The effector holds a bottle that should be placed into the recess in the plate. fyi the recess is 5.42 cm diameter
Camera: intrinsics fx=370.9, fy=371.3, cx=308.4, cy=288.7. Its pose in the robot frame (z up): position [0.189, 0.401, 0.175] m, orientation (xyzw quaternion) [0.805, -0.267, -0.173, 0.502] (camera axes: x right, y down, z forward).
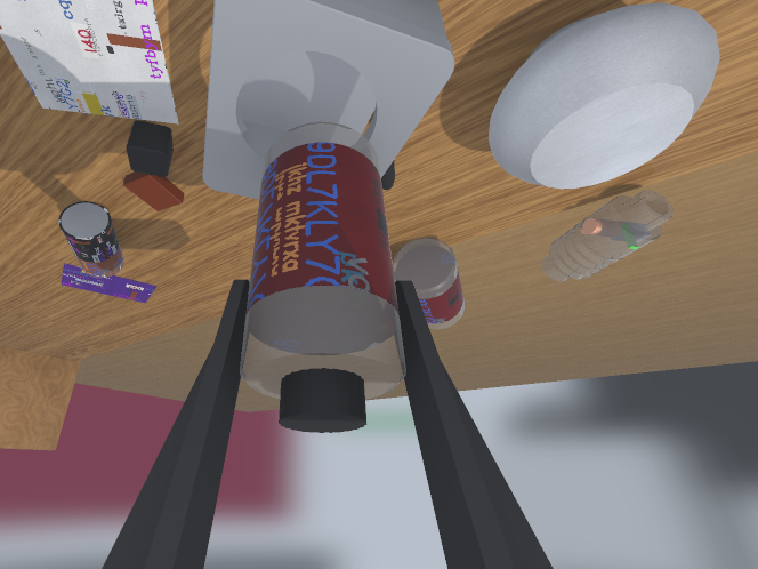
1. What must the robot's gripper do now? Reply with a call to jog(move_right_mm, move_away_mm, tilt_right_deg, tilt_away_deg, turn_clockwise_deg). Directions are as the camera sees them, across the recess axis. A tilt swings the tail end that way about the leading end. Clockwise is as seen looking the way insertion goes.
jog(-6.1, -23.1, 0, 6, 0)
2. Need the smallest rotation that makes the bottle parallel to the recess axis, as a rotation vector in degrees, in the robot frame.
[5, -4, 0]
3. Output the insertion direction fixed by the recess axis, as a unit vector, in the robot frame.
[0.00, 0.00, -1.00]
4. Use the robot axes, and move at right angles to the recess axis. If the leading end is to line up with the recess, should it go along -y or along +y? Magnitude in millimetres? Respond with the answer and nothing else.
22 mm +y
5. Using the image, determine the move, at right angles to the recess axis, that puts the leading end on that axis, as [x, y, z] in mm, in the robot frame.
[8.9, 22.2, 0.0]
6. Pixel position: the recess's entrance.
(306, 121)
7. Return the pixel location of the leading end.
(320, 171)
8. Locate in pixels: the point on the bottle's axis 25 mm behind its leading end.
(321, 213)
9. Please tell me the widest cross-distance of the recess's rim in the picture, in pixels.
141
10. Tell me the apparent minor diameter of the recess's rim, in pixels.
120
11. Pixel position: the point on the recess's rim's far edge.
(307, 171)
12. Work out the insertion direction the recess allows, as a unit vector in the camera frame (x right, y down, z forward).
[0.01, -0.90, 0.44]
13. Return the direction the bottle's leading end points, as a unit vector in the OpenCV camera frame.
[0.01, -0.85, 0.53]
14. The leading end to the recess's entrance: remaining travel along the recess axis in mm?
3 mm
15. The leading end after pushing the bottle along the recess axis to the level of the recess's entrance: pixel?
(320, 165)
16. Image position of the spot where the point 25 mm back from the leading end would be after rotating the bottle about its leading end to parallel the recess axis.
(321, 217)
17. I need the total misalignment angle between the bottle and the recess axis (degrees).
6
